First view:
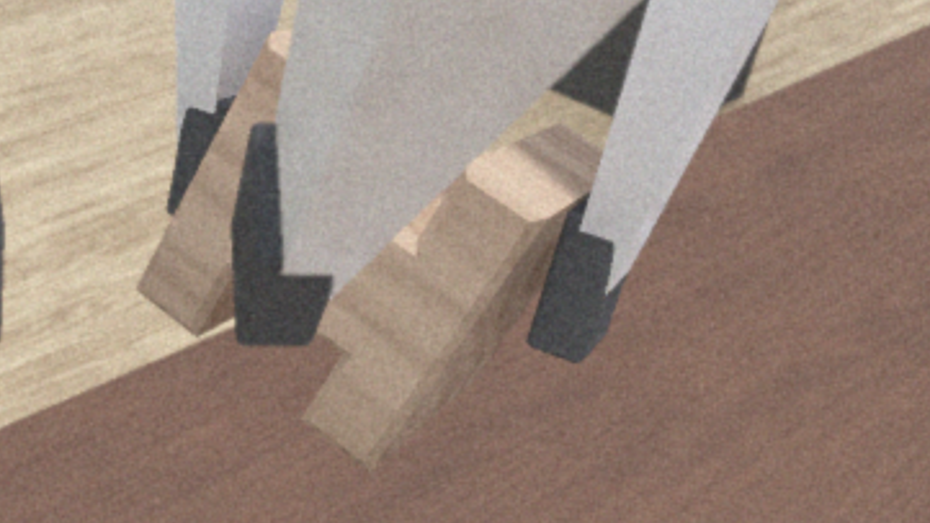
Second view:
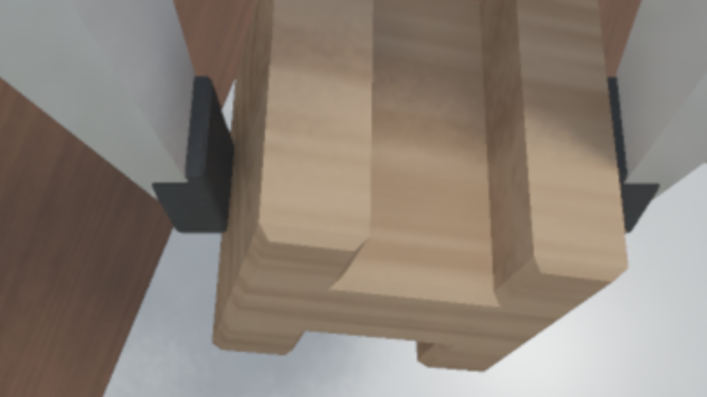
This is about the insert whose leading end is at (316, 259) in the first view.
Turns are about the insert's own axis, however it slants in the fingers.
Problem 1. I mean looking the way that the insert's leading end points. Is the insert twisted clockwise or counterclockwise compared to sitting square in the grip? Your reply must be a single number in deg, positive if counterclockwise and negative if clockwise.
17

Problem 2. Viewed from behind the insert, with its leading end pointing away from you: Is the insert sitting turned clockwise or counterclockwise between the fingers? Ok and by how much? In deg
Counterclockwise, 17 degrees
